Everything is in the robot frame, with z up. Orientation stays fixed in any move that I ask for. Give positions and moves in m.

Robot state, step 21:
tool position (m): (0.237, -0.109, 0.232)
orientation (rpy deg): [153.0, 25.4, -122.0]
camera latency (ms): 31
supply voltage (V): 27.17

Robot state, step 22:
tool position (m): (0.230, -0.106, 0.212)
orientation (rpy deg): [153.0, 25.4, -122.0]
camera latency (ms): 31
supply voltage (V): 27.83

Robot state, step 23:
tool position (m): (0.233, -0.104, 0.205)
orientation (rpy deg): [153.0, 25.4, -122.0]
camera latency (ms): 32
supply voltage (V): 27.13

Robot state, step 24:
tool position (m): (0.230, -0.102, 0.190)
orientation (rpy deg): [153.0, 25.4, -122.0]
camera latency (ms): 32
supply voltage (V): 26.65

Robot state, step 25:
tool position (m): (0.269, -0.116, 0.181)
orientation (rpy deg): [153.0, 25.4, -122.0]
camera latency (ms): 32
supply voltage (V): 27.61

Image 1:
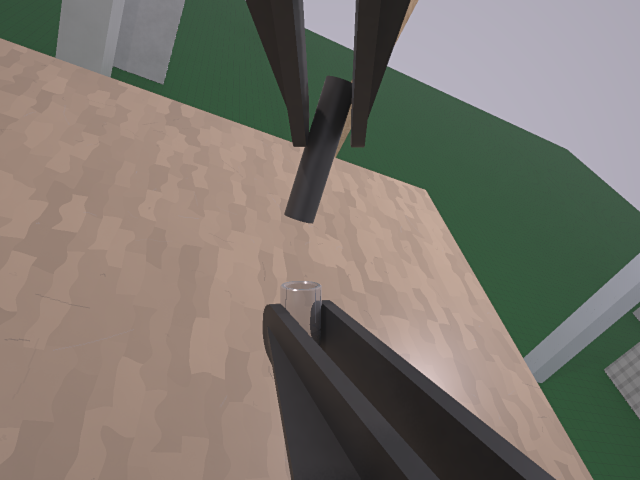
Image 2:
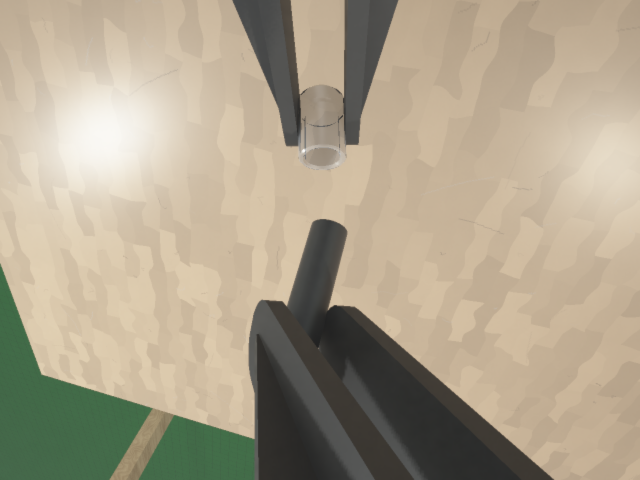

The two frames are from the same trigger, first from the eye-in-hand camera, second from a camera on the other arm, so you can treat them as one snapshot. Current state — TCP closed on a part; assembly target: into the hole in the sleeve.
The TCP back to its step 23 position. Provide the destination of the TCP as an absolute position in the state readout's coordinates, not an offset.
(0.233, -0.104, 0.205)
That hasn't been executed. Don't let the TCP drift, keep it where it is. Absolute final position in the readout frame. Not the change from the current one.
(0.269, -0.116, 0.181)
